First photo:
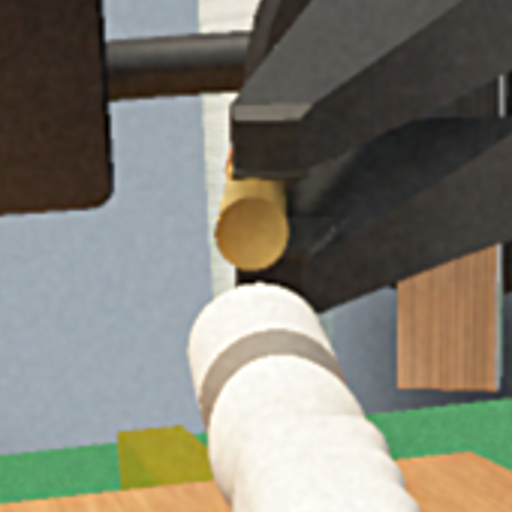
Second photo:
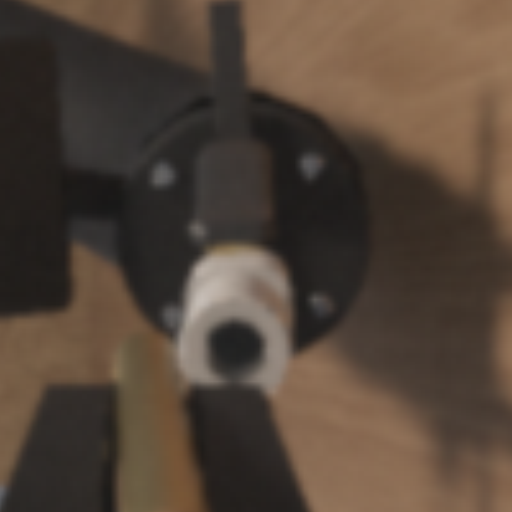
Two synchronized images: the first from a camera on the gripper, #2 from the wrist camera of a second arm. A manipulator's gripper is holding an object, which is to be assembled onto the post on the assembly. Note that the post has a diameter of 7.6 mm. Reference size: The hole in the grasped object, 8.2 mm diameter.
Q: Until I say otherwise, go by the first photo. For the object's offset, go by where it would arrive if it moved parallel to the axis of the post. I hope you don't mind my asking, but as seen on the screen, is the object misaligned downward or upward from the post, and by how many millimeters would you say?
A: Downward, 11.2 mm

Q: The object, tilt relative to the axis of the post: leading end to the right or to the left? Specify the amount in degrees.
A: 7° left

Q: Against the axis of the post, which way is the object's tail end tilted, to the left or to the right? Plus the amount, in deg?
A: 7° right

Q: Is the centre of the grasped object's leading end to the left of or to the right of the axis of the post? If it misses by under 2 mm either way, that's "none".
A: none

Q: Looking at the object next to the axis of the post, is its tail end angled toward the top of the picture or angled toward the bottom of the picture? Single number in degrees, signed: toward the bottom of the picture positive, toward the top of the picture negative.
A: 6
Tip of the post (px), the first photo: (250, 233)
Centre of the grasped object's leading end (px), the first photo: (255, 349)
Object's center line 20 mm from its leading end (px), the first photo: (279, 417)
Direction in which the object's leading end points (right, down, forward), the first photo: [0.00, -0.42, 0.91]
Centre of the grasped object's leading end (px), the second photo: (234, 350)
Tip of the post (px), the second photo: (146, 360)
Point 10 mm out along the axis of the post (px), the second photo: (143, 339)
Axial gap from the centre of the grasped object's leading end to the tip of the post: 4.7 mm
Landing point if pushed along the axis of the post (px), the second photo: (238, 361)
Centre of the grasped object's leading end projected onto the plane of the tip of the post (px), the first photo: (256, 340)
